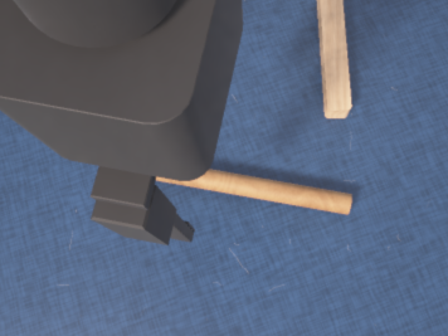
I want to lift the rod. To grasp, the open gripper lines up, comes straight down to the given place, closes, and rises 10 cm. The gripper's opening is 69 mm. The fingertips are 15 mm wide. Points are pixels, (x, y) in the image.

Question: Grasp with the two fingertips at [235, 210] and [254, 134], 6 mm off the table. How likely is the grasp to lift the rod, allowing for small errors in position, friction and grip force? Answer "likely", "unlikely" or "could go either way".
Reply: likely
